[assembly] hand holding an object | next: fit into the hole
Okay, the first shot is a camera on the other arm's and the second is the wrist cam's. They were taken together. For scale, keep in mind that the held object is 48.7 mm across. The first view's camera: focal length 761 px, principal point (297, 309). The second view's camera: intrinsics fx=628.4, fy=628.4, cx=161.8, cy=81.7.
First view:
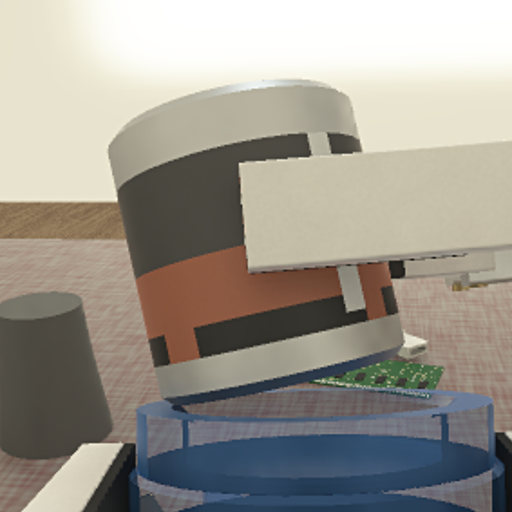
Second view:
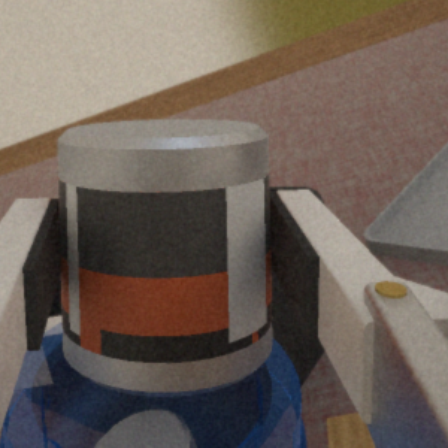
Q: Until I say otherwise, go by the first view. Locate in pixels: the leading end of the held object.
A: (285, 378)
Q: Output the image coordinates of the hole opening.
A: (314, 401)
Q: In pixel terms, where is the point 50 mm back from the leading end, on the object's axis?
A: (231, 131)
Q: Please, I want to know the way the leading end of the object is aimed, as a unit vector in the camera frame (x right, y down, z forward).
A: [0.22, 0.98, -0.02]
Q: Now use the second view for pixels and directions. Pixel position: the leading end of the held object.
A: (167, 347)
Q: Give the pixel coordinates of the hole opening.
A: (151, 379)
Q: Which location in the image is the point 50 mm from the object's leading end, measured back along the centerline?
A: (162, 135)
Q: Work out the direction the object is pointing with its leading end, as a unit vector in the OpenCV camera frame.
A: [0.02, 1.00, 0.02]
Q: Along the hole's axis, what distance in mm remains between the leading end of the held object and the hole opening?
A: 4 mm
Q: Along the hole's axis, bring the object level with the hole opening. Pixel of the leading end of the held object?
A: (167, 363)
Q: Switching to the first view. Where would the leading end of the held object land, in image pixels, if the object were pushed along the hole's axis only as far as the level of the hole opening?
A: (286, 400)
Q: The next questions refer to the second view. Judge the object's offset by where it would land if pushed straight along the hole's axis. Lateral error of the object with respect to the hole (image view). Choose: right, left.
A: Right
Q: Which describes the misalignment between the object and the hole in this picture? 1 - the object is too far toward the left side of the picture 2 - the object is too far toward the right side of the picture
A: 2
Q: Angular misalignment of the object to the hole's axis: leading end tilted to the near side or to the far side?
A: near side
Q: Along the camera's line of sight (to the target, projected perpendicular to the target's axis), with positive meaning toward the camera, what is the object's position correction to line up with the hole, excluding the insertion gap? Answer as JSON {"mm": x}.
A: {"mm": 5}
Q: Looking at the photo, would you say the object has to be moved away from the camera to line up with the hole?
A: No
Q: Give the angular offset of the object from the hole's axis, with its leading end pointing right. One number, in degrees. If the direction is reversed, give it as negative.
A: 0
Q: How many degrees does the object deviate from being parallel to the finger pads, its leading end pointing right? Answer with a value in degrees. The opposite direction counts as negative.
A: 0
